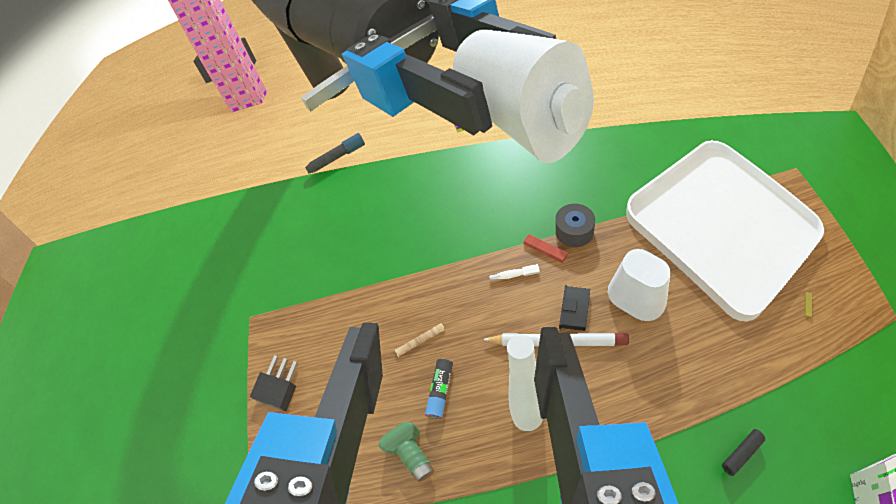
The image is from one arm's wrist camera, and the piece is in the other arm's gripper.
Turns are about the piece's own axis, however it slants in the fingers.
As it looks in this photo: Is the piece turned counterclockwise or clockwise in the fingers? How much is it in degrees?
counterclockwise, 11.1°
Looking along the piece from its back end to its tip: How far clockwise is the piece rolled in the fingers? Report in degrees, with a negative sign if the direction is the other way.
11.1
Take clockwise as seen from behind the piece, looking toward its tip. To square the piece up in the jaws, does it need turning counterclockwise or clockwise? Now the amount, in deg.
counterclockwise, 11.1°
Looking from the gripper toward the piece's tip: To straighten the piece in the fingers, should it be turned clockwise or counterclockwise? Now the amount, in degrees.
counterclockwise, 11.1°
